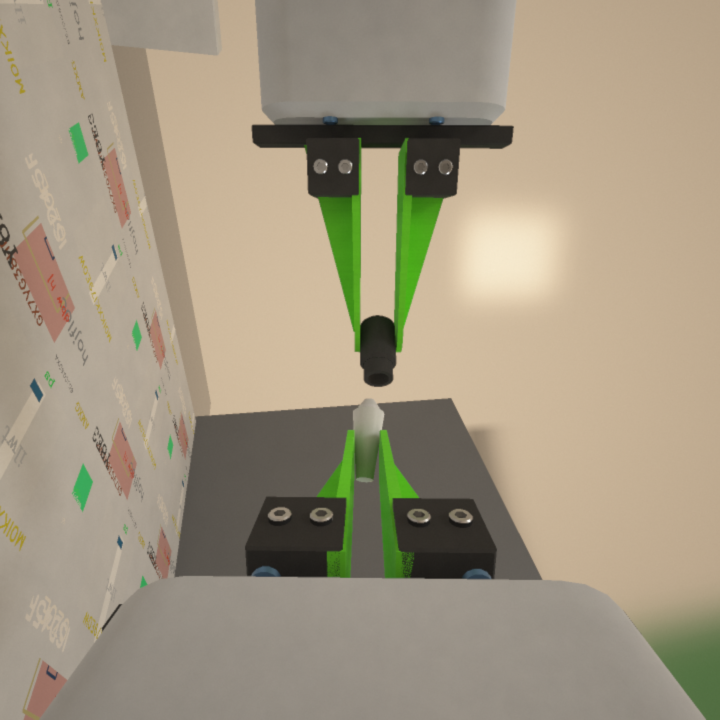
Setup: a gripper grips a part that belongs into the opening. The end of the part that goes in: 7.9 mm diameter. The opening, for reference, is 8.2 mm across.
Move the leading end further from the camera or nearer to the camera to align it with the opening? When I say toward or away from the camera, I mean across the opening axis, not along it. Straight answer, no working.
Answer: nearer
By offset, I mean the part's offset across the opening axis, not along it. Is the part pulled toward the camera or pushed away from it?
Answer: pushed
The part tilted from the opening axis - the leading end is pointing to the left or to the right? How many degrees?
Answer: right, 3°
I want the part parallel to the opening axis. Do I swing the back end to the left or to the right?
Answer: right
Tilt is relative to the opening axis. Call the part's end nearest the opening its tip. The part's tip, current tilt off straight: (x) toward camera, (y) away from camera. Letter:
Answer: x
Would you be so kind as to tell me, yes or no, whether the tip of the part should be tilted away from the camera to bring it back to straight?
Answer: Yes
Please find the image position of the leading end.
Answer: (369, 400)
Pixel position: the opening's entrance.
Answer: (378, 379)
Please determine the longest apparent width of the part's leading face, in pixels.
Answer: 11 px
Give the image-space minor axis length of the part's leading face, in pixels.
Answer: 5 px
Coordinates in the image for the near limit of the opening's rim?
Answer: (378, 373)
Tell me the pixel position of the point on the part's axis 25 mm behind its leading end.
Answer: (365, 466)
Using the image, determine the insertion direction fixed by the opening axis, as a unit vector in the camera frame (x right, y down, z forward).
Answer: [0.01, -0.81, 0.59]
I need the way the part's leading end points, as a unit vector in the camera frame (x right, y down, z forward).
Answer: [0.06, -0.86, 0.51]
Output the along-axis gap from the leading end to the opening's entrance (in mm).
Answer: 8.0 mm
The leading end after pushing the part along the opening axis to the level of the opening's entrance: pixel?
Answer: (369, 382)
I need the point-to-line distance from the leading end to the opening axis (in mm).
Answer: 4.3 mm
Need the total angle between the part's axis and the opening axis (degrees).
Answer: 6°
